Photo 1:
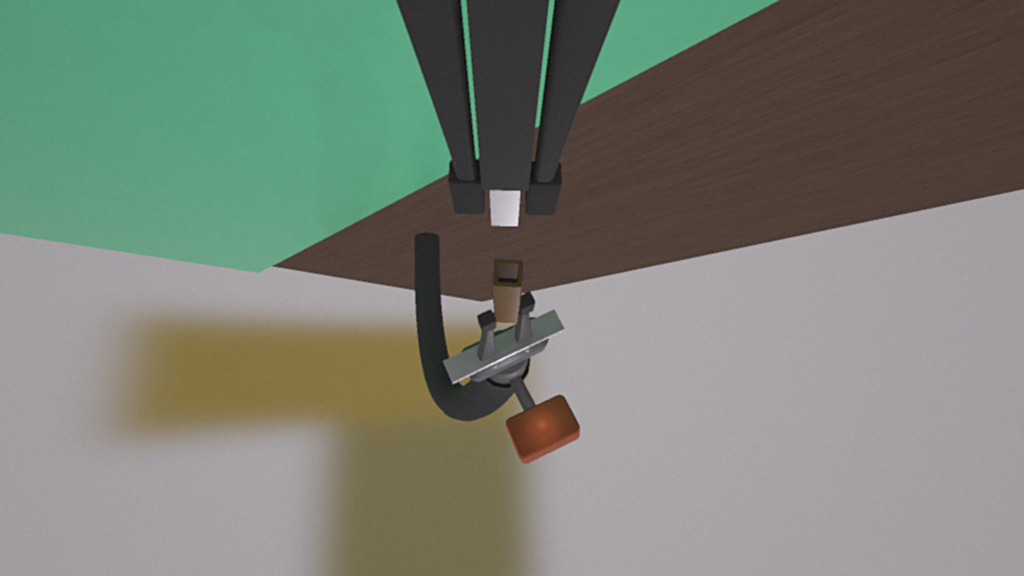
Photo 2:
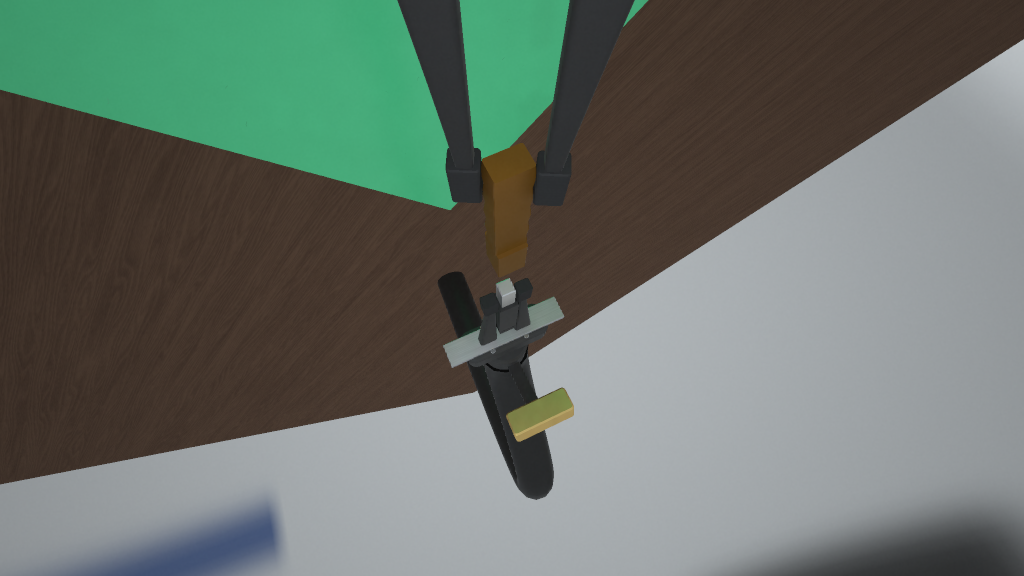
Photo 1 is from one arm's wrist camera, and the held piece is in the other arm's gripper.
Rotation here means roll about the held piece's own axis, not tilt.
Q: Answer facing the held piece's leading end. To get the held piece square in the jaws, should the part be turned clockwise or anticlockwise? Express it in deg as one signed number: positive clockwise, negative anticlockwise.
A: -28

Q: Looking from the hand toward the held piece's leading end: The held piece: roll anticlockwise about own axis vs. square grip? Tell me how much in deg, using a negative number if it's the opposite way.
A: 28

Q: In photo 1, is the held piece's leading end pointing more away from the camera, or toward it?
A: toward

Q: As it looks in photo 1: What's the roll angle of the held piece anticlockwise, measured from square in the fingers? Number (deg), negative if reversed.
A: -28

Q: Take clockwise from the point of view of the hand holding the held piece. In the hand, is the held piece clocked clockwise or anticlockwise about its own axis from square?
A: anticlockwise
